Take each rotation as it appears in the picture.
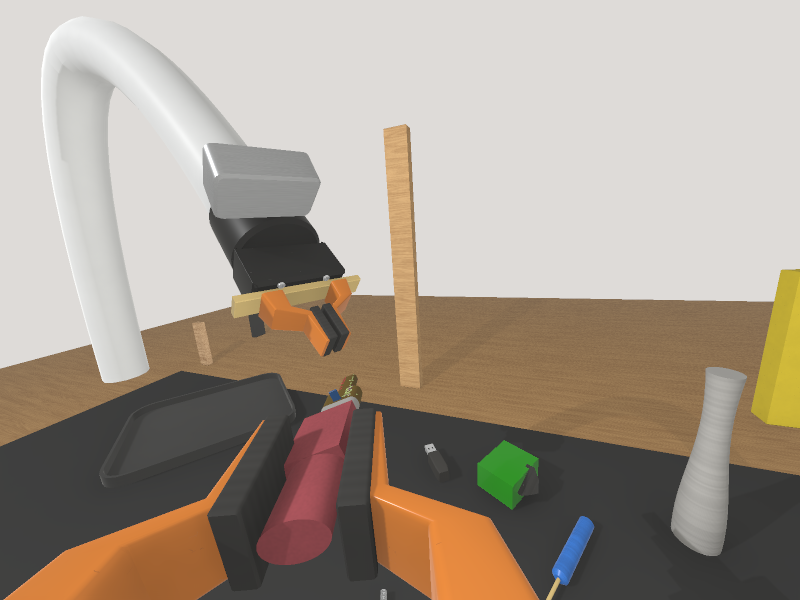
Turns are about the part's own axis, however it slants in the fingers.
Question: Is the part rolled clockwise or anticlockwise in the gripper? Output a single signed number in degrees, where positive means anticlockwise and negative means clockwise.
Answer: 20
